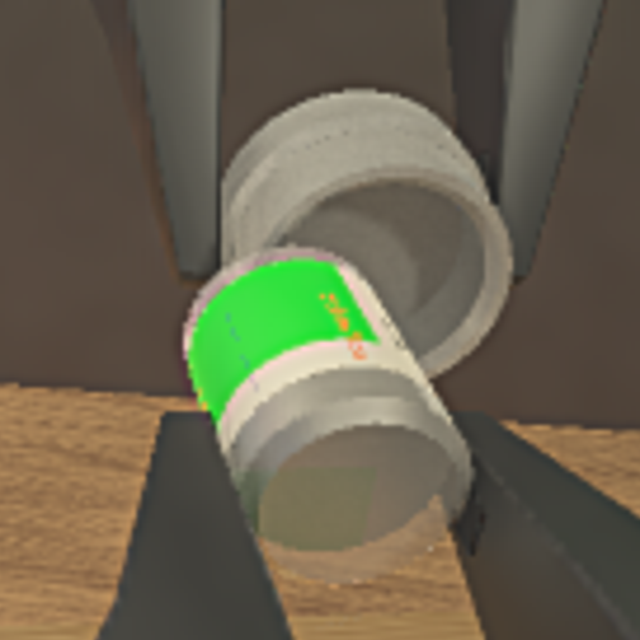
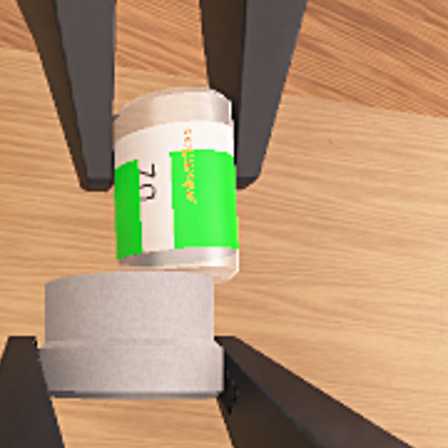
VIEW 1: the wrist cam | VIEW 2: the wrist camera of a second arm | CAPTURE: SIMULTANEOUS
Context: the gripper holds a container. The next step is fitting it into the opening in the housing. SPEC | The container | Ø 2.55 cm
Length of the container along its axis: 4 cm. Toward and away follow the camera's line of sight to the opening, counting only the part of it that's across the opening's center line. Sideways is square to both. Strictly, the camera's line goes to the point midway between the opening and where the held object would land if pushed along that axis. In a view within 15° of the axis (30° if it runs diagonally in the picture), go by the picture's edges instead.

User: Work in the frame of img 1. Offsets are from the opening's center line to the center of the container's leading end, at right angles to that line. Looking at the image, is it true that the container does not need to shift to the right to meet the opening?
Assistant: No
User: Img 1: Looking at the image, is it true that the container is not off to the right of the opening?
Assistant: Yes
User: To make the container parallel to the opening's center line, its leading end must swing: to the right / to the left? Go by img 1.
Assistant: right
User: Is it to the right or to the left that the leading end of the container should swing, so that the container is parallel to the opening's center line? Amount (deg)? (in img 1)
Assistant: right, 3 degrees
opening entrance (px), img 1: (379, 288)
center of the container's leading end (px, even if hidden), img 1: (277, 326)
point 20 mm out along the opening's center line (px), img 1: (420, 369)
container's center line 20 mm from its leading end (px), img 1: (313, 407)
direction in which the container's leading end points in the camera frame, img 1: [-0.06, -0.55, 0.83]
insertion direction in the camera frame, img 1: [-0.02, -0.57, 0.82]
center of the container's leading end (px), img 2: (177, 284)
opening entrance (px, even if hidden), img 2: (126, 283)
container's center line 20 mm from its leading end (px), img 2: (172, 194)
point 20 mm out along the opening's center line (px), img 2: (125, 190)
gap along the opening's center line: 0.6 mm
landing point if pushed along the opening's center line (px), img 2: (177, 287)
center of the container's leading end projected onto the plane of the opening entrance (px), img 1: (276, 324)
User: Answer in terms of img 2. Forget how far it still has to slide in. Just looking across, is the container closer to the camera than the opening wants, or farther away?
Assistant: farther away
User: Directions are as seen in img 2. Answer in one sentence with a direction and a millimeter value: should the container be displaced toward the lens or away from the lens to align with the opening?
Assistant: It should be displaced 9.2 mm toward the lens.
